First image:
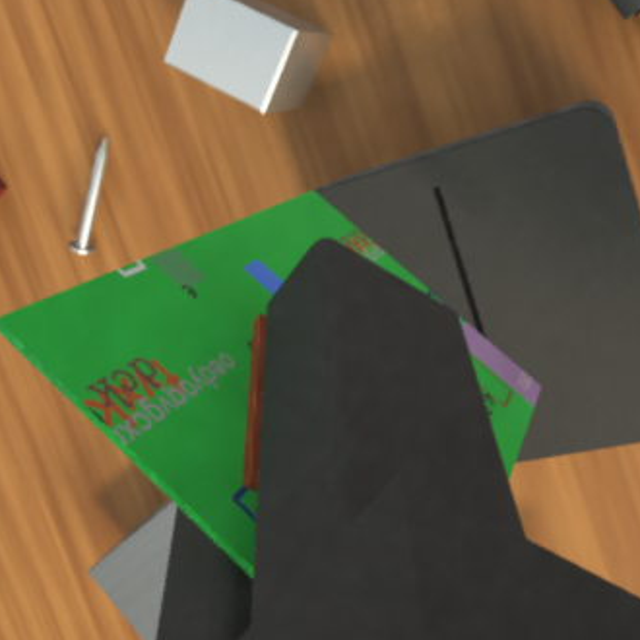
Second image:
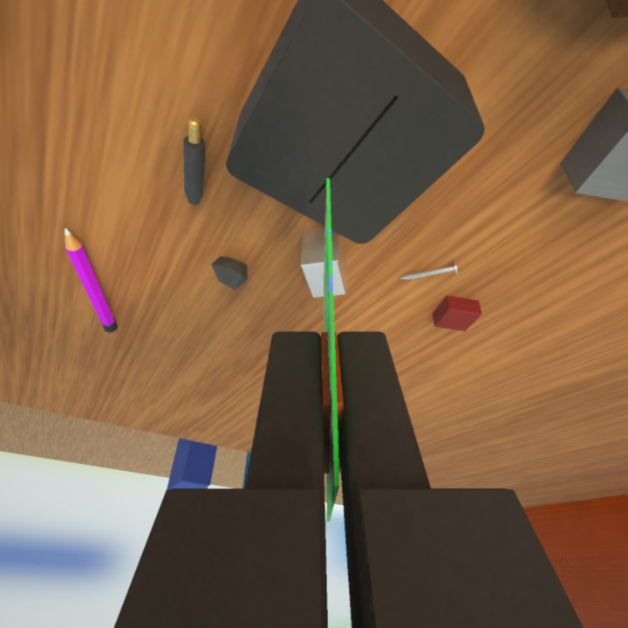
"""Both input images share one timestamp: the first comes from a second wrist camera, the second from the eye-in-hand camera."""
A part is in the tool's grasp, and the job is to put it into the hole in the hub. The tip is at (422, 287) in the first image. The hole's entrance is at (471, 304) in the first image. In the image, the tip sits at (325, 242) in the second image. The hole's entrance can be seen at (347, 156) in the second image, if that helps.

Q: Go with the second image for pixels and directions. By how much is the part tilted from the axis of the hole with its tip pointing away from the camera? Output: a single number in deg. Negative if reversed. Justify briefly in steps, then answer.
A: Tip at (325, 242)
50 mm back along its center line: (328, 369)
If it were straight, that would be at (322, 366)
The difference has a component of 2.4 px farther from the camera
At about 1.65 px/mm, that's 2.4 / 1.65 = 1.5 mm
Its tail end leans asin(1.5 / 50) = 2° that way, so its tip points closer to the camera
Answer: -2

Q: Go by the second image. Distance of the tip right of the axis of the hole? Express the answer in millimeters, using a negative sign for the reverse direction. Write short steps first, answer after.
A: Tip at (325, 242), hole at (347, 156)
Gap along the axis ≈ 35.8 mm
Pushed straight in, it lands at (327, 180)
Its miss has a component of 19.8 px left
Scale that way ≈ 2.51 px/mm
Offset = 19.8 / 2.51 = 7.9 mm
Answer: -7.9

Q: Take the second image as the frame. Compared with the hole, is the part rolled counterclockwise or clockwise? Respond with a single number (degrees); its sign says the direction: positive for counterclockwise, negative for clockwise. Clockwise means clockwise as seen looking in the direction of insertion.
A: 34

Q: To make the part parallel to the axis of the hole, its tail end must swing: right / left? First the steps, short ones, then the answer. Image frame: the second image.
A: Tip at (325, 242)
50 mm back along its center line: (328, 369)
If it were straight, that would be at (322, 366)
The difference has a component of 6.4 px right
At about 3.52 px/mm, that's 6.4 / 3.52 = 1.8 mm
Its tail end leans asin(1.8 / 50) = 2° that way, so its tip points left
Answer: left

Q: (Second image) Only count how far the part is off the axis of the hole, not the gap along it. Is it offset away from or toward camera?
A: Away
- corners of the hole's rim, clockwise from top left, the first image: (433, 192), (439, 190), (508, 414), (503, 415)
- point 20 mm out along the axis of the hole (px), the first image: (457, 330)
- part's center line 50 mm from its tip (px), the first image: (328, 382)
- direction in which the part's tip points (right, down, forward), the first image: [0.38, -0.21, 0.90]
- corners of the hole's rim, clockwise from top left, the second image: (393, 98), (396, 100), (312, 202), (309, 201)
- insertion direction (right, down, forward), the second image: [0.04, -0.82, 0.58]
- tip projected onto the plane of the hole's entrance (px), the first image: (455, 248)
